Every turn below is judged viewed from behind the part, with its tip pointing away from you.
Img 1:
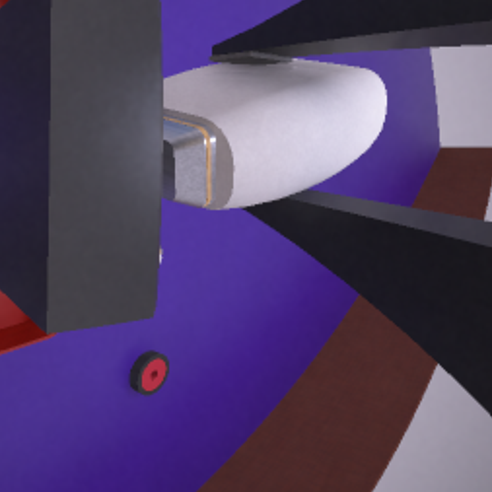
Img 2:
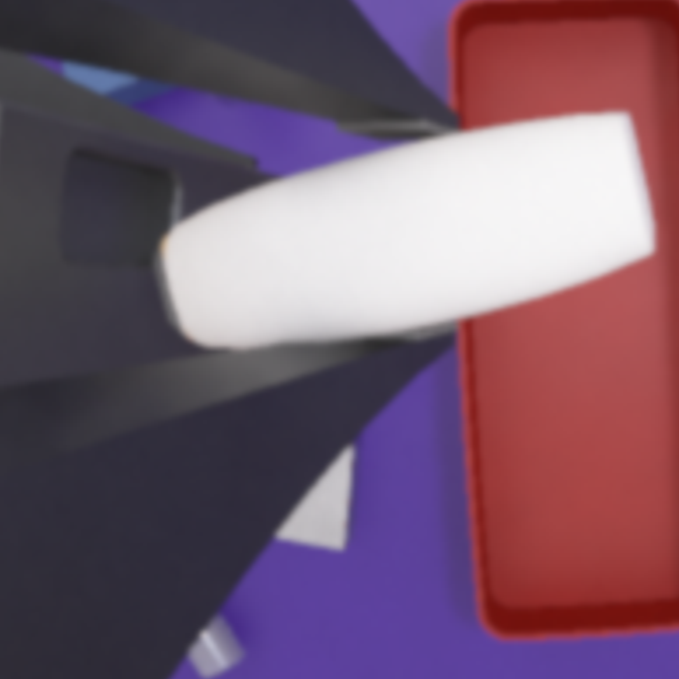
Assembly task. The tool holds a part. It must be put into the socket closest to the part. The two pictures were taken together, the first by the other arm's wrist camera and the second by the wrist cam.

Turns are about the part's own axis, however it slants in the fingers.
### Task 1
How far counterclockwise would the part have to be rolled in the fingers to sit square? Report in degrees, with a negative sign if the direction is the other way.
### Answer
-9

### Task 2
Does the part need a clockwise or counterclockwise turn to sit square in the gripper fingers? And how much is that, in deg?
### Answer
9° clockwise
